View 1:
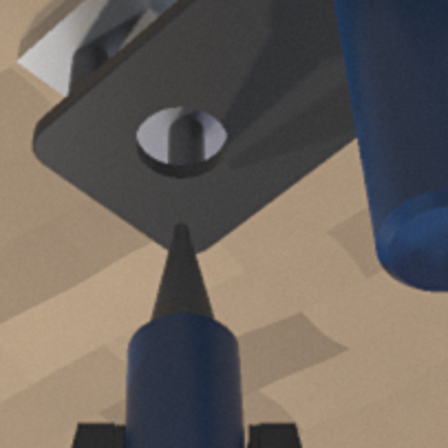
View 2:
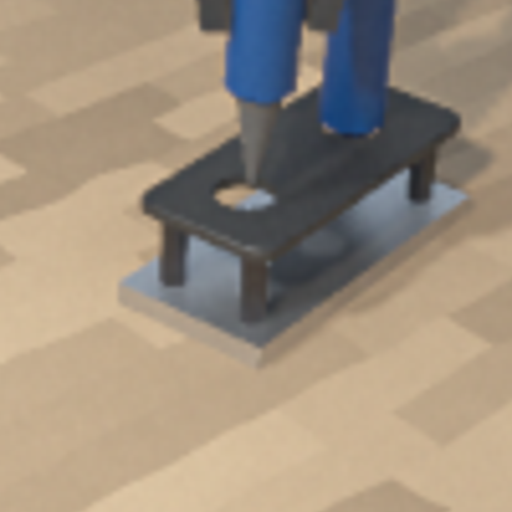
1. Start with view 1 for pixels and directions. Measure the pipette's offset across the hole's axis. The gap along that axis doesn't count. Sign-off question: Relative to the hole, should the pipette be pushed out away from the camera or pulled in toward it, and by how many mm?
In toward the camera, 7.5 mm
